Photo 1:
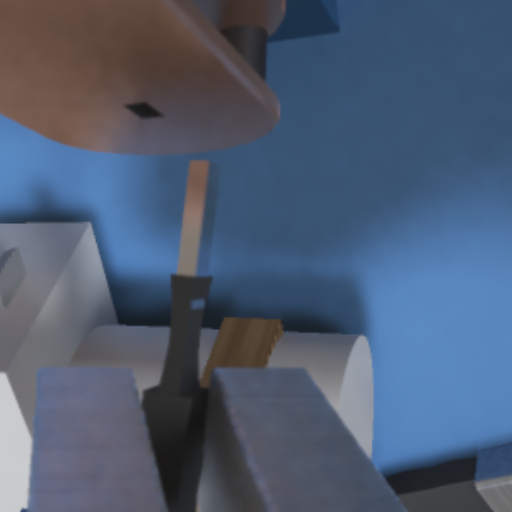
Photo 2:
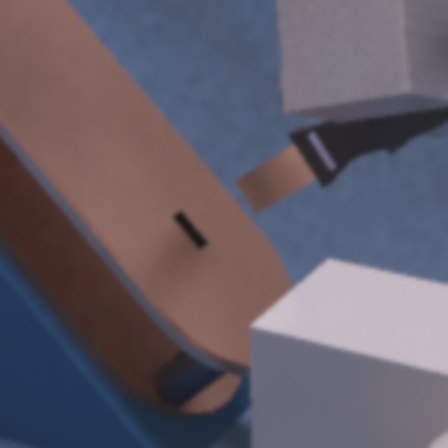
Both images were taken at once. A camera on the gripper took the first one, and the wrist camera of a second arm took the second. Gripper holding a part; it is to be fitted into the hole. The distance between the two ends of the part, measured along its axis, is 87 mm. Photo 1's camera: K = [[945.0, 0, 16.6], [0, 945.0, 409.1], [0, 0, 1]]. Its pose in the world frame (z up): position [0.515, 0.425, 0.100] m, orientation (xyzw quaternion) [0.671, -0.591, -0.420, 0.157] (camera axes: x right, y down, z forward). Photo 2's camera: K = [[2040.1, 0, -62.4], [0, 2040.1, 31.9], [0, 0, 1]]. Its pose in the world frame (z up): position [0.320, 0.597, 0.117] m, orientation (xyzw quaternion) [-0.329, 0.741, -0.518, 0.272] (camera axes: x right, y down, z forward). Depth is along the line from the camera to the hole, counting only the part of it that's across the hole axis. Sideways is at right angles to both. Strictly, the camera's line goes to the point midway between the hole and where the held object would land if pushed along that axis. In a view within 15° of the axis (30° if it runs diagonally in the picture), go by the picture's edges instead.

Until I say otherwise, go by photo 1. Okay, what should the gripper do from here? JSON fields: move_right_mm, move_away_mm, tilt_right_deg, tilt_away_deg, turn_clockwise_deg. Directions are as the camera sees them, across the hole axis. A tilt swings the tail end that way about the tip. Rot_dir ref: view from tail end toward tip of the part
{"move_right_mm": -5.9, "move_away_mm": 1.0, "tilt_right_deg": 4, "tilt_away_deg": -9, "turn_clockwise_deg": -4}

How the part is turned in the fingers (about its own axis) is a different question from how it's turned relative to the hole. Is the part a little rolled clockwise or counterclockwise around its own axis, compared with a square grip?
Counterclockwise
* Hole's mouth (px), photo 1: (143, 110)
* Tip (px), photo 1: (206, 162)
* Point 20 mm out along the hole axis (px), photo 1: (135, 325)
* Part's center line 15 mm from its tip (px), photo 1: (186, 325)
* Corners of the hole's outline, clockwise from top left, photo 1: (124, 105), (144, 102), (162, 116), (143, 118)
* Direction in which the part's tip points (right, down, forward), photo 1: [0.09, -0.98, -0.19]
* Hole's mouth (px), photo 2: (190, 230)
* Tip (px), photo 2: (248, 195)
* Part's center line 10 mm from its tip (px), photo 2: (308, 159)
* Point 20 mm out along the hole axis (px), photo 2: (308, 132)
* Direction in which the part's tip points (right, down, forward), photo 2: [-0.55, 0.45, 0.71]
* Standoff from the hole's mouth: 5 mm
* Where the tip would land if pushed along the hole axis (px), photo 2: (220, 218)
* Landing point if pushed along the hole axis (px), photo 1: (208, 107)
